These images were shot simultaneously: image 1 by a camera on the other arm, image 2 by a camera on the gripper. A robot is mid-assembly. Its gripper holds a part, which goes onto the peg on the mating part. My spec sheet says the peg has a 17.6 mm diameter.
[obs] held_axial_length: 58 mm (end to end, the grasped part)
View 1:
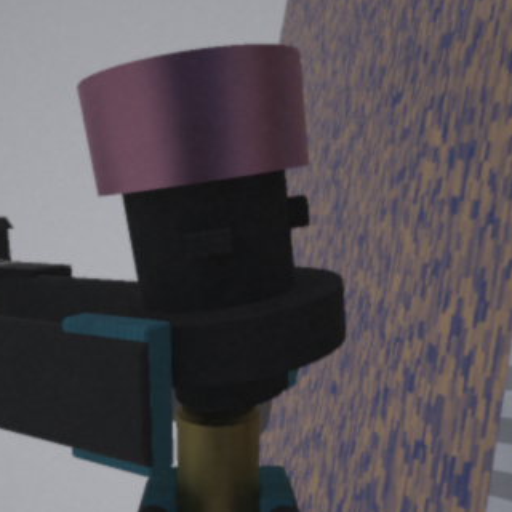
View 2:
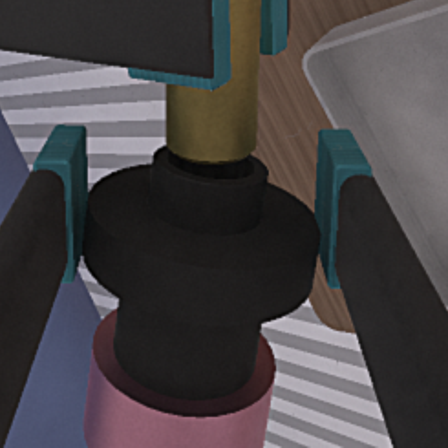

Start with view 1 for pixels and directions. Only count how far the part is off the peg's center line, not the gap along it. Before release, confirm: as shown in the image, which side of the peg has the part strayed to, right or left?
Right

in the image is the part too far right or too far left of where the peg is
too far right

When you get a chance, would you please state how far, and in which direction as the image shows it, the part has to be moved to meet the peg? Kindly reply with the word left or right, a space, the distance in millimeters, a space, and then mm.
left 2.8 mm

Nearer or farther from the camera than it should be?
nearer

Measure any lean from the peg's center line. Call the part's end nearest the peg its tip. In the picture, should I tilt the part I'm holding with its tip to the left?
Yes

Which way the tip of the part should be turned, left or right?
It should be turned to the left.

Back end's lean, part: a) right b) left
b

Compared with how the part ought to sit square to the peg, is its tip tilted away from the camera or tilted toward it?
Away from the camera

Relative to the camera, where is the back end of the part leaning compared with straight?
Toward the camera

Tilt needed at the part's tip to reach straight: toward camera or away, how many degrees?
Toward, 4°
